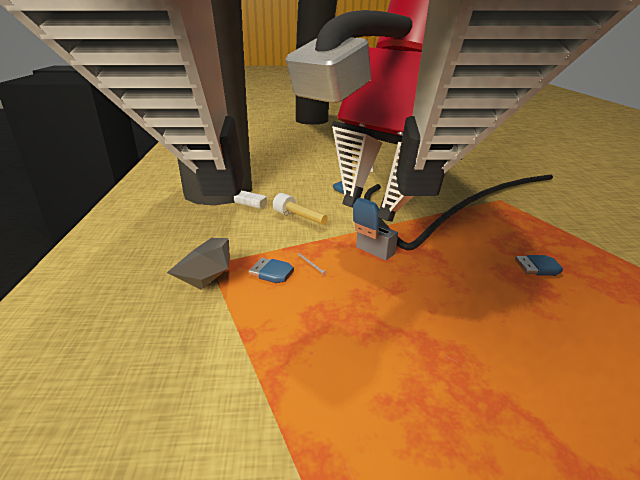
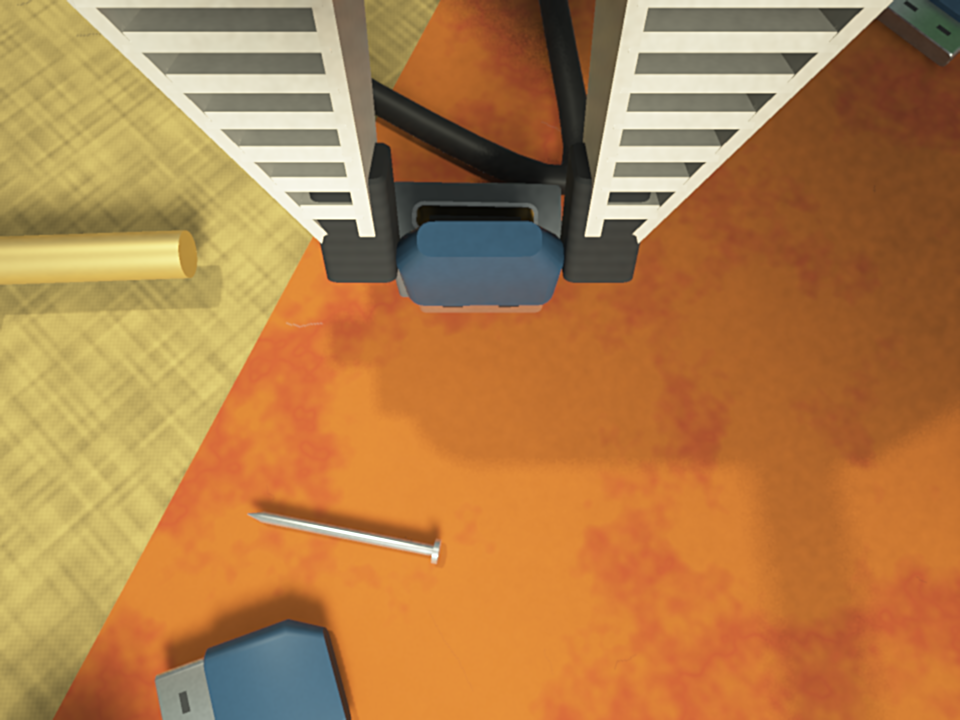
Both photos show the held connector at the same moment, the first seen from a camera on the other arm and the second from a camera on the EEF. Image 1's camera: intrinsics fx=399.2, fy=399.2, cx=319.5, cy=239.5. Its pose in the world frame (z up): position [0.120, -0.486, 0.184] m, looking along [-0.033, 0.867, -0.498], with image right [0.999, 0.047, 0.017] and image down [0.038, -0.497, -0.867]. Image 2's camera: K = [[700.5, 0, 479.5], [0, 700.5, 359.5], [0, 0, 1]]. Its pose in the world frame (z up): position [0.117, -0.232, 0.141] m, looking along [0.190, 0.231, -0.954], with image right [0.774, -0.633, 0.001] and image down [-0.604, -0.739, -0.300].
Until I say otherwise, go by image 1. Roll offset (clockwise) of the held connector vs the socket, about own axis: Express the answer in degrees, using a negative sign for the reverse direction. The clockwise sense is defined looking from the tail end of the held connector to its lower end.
-1

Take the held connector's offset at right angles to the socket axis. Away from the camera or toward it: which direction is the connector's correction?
Away from the camera.

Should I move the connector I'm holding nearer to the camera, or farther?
I should move it farther.

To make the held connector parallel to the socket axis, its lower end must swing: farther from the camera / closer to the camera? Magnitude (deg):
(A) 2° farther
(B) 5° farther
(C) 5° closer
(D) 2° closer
C

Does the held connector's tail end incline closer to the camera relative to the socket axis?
yes

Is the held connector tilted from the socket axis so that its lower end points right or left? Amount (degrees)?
4° right

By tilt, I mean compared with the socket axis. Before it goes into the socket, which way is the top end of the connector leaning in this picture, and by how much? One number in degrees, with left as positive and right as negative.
4°
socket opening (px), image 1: (377, 228)
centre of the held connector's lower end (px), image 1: (366, 233)
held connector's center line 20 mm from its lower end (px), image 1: (366, 212)
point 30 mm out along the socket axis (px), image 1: (380, 196)
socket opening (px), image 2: (475, 217)
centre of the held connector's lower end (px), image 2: (480, 301)
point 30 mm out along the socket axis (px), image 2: (473, 118)
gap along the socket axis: 2.4 mm
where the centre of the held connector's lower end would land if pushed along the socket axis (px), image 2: (480, 306)
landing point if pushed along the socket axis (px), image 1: (366, 236)

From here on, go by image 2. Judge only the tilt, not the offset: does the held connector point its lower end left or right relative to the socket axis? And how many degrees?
0°
